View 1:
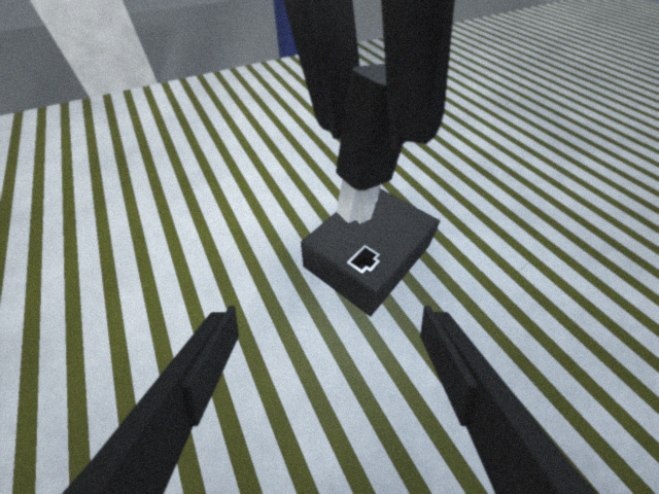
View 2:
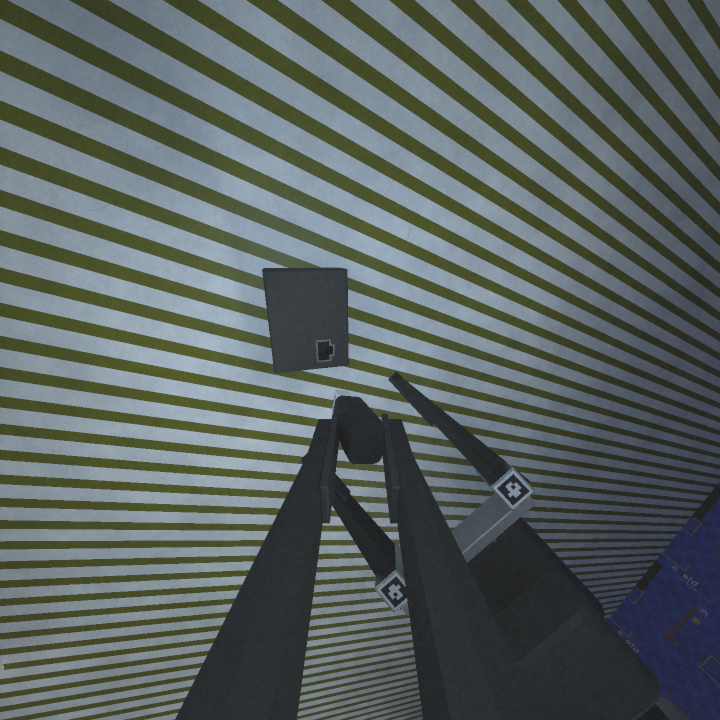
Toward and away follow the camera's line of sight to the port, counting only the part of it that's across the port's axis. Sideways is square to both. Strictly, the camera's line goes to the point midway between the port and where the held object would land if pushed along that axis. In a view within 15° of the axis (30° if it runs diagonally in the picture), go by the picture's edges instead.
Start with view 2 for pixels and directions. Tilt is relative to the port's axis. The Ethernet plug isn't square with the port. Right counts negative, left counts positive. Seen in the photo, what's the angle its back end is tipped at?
-4.2°
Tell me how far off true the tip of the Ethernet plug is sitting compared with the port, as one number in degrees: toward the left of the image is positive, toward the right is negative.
4.2°
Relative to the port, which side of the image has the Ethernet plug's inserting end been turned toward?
Left
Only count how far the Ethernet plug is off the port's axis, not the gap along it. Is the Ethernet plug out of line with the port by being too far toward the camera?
No
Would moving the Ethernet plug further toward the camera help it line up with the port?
Yes
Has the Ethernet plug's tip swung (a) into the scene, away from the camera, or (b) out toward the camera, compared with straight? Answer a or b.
a
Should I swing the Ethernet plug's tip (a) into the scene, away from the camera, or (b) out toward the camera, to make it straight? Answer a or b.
b
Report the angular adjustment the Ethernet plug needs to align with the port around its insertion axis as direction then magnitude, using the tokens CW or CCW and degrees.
CCW 12.9
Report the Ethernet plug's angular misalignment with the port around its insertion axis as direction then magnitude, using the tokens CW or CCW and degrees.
CW 12.9
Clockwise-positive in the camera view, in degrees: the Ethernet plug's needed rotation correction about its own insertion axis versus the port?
-12.9°
